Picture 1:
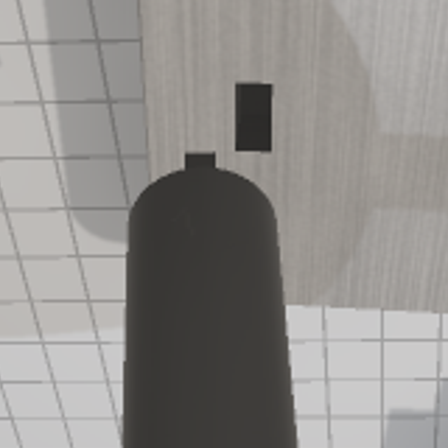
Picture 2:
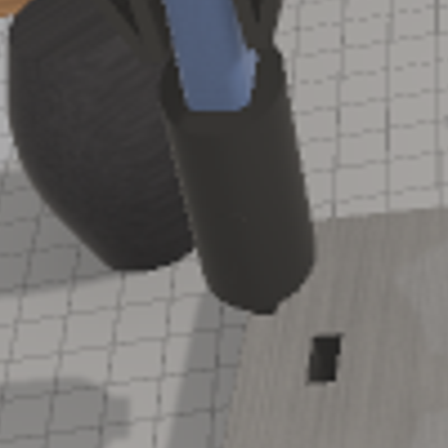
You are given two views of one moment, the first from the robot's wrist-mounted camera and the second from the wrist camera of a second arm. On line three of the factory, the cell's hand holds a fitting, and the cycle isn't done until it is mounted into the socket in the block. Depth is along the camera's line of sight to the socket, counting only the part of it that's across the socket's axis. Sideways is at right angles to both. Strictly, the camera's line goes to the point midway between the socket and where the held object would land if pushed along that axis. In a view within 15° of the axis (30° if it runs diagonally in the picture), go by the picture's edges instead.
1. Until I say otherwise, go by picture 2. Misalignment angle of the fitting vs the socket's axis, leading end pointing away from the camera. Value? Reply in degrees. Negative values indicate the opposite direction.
10

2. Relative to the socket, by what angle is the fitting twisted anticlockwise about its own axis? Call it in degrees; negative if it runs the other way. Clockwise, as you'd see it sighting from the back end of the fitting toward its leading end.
0

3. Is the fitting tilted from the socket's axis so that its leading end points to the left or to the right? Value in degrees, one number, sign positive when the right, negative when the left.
-4

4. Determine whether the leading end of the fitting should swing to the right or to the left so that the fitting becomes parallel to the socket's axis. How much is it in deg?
right, 4°
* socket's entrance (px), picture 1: x=253, y=117
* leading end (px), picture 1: x=201, y=179
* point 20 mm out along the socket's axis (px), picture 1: x=238, y=229
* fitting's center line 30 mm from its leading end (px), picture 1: x=209, y=420
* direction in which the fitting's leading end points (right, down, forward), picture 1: [-0.09, -0.75, 0.66]
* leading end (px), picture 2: x=267, y=292
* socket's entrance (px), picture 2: x=323, y=358
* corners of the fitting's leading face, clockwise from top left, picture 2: x=259, y=270, x=281, y=270, x=275, y=315, x=253, y=315
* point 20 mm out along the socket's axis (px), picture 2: x=286, y=247
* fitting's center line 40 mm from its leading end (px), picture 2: x=220, y=71
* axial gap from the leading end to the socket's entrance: 12.4 mm
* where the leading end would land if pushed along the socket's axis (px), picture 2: x=291, y=360
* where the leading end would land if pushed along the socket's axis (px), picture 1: x=212, y=113
